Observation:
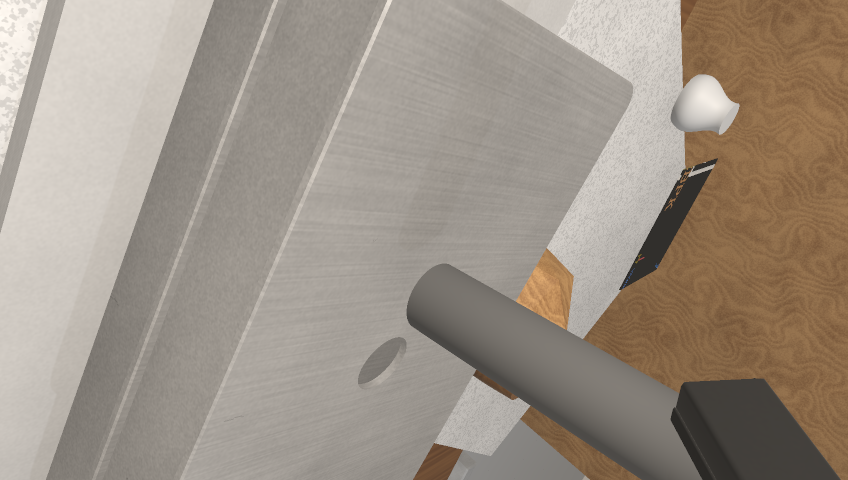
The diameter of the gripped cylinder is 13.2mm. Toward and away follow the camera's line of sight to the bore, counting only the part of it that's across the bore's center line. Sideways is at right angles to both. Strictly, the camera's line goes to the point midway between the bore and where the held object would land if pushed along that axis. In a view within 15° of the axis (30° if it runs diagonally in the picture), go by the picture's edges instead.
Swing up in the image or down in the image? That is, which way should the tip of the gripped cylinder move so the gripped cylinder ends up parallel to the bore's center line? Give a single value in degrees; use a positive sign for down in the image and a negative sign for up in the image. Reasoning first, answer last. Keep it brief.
Tip at [432, 296]
30 mm back along its center line: [570, 381]
If it were straight, that would be at [563, 403]
The difference has a component of 19.8 px up in the image
At about 6.32 px/mm, that's 19.8 / 6.32 = 3.1 mm
Its tail end leans asin(3.1 / 30) = 6° that way, so its tip points down in the image
Answer: -6
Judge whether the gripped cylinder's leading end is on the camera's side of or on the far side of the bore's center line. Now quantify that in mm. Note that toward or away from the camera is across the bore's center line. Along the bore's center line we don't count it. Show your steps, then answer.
Tip at [432, 296], bore at [382, 363]
Gap along the axis ≈ 7.9 mm
Pushed straight in, it lands at [403, 272]
Its miss has a component of 43.9 px towards the camera
Scale that way ≈ 2.32 px/mm
Offset = 43.9 / 2.32 = 18.9 mm
Answer: 18.9 mm to the camera's side
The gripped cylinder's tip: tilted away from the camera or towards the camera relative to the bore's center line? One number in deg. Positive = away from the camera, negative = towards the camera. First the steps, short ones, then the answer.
If it were straight, the gripped cylinder would be seen about 64° from end-on
It's seen about 57° from end-on
Its tail end leans 64 - 57 = 7° towards the camera, so its tip points away from the camera
Answer: 7
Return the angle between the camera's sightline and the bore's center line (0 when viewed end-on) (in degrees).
64
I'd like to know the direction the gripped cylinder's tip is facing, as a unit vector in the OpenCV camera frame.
[-0.71, -0.39, 0.59]
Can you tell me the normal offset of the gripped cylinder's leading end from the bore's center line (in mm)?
24.9
